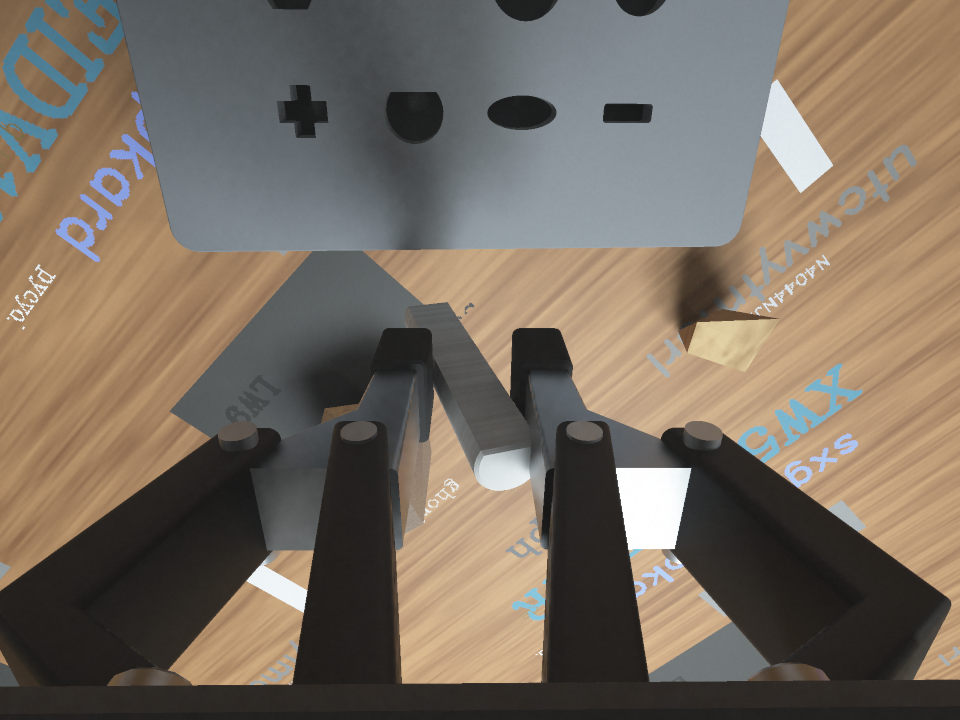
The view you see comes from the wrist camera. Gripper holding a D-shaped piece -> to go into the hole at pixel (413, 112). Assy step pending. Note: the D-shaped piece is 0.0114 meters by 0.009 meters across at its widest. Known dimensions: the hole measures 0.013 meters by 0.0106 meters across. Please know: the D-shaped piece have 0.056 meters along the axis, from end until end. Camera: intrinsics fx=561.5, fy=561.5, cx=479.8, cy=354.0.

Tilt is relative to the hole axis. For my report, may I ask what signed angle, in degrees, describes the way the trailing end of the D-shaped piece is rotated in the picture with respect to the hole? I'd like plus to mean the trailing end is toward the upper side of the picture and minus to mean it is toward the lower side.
-3°

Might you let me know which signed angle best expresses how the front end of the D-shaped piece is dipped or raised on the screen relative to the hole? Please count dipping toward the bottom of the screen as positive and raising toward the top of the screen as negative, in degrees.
-3°

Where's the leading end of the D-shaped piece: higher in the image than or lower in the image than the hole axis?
Lower

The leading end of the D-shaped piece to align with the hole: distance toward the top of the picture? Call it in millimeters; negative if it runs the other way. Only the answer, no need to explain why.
+43.6

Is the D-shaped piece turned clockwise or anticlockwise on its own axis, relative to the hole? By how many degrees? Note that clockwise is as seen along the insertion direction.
0 degrees

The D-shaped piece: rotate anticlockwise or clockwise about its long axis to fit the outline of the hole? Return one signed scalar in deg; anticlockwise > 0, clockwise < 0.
0

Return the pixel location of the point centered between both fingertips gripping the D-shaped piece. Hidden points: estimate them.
[472, 366]

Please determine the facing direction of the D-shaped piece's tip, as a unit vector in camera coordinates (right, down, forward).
[-0.31, -0.47, 0.83]

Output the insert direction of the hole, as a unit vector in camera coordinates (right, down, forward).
[-0.07, -0.44, 0.89]

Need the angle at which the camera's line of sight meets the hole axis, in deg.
4

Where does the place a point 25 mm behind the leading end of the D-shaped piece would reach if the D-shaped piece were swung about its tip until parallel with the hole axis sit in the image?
[425, 364]

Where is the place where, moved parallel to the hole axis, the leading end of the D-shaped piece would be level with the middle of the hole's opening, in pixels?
[428, 299]

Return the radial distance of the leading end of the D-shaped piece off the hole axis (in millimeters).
43.6
